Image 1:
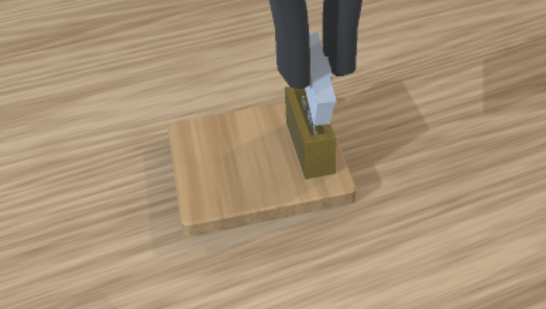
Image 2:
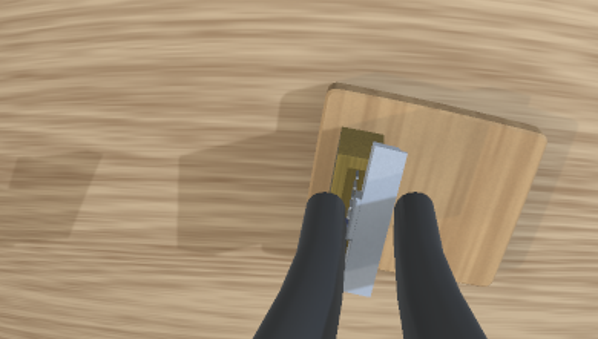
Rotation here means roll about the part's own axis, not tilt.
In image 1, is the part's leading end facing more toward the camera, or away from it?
Away
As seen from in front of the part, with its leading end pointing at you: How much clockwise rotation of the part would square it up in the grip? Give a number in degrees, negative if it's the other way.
14
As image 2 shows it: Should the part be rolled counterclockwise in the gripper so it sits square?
Yes
